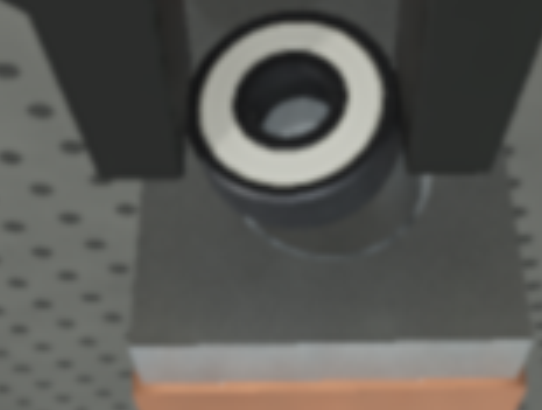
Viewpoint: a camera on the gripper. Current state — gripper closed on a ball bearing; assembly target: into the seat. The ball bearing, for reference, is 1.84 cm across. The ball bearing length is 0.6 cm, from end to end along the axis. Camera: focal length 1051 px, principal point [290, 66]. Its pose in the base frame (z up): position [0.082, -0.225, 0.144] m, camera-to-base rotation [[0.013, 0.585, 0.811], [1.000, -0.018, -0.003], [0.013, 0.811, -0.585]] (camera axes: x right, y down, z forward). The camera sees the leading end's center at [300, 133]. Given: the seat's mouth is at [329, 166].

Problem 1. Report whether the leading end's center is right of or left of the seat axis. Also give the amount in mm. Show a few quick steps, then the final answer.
Leading end at [300, 133], seat at [329, 166]
Gap along the axis ≈ 13.3 mm
Pushed straight in, it lands at [300, 204]
Its miss has a component of 28.2 px left
Scale that way ≈ 9.9 px/mm
Offset = 28.2 / 9.9 = 2.8 mm
=> 2.8 mm left
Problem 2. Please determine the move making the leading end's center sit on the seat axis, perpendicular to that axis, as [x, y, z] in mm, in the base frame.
[0.0, 3.0, -4.3]
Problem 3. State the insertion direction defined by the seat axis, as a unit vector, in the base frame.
[1.00, 0.00, 0.00]
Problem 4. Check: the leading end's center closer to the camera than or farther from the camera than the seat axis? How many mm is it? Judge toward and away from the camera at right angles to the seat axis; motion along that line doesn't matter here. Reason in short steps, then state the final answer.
Leading end at [300, 133], seat at [329, 166]
Gap along the axis ≈ 13.3 mm
Pushed straight in, it lands at [300, 204]
Its miss has a component of 38.4 px closer to the camera
Scale that way ≈ 8.69 px/mm
Offset = 38.4 / 8.69 = 4.4 mm
=> 4.4 mm closer
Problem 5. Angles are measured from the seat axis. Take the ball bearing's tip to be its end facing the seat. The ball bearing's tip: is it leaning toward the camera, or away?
away
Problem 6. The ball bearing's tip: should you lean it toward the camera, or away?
toward
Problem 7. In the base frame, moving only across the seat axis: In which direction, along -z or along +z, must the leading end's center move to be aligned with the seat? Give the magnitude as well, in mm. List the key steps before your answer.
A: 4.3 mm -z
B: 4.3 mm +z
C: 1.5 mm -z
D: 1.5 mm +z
Move right ≈ 2.8 mm, along [0.00, 1.00, 0.04]
Move farther from the camera ≈ 4.4 mm, along [0.00, 0.04, -1.00]
z: 2.8 × 0.04 + 4.4 × -1.0 = -4.3 mm
=> A
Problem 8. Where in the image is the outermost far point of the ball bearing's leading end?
[300, 45]
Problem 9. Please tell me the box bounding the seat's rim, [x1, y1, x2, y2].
[235, 89, 424, 252]
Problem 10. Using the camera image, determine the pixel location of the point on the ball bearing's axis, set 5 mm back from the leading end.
[292, 106]
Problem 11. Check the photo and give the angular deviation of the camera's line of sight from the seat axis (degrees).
30
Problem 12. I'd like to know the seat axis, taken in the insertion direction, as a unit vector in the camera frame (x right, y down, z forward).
[0.01, 0.59, 0.81]
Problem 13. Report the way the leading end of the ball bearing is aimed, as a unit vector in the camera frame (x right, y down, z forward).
[0.15, 0.50, 0.85]
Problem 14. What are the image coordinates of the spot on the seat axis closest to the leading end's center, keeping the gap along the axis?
[332, 92]
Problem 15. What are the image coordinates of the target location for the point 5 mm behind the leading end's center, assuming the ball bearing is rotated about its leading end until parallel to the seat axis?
[299, 101]
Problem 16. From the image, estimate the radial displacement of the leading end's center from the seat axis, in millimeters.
5.3
